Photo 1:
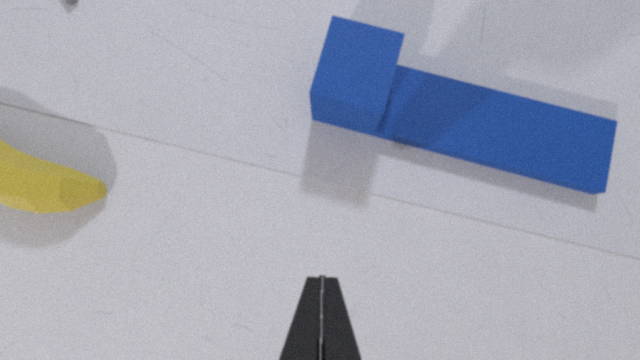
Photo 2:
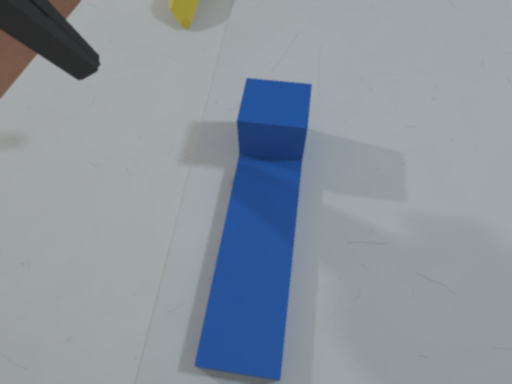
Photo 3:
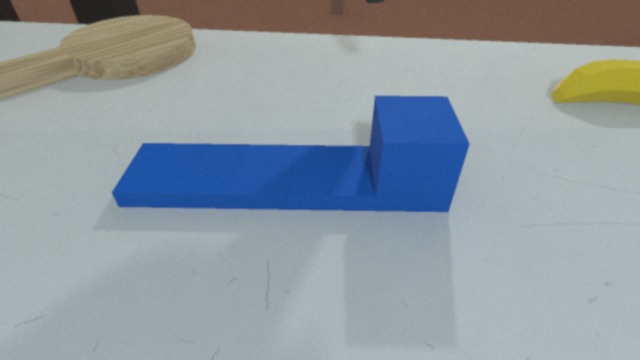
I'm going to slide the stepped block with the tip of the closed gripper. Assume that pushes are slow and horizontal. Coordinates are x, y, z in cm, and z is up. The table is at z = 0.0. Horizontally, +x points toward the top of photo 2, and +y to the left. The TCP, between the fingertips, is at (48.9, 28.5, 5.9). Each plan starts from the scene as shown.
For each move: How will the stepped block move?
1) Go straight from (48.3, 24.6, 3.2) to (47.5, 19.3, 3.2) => It slides, and turns clockwise by about 15° (seen from above).
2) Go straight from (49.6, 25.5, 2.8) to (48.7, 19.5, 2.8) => It slides, and turns clockwise by about 10° (seen from above).
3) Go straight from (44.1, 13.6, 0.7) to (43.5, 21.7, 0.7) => It slides, and turns clockwise by about 45° (seen from above).
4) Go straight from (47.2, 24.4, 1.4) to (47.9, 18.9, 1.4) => It slides, and turns clockwise by about 20° (seen from above).
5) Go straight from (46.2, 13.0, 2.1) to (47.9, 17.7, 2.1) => It slides, and turns counterclockwise by about 20° (seen from above).
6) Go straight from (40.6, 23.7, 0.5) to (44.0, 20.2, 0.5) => It slides, and turns counterclockwise by about 15° (seen from above).
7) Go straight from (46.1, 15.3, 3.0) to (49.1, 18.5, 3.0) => It slides, and turns counterclockwise by about 20° (seen from above).
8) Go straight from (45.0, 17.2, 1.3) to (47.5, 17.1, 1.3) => It slides, and turns counterclockwise by about 5° (seen from above).
